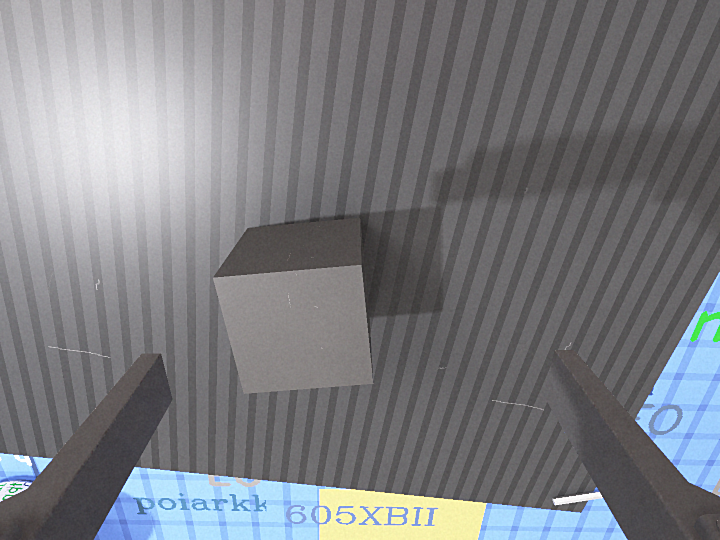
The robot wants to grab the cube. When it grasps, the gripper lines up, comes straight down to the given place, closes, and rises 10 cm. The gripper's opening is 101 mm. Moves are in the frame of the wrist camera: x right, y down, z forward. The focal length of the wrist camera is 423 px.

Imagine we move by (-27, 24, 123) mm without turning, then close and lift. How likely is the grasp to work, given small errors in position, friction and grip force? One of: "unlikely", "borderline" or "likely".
borderline

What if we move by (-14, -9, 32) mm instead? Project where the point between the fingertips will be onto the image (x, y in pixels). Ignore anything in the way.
(317, 326)

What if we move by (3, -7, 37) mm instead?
(366, 330)

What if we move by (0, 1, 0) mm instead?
(358, 378)
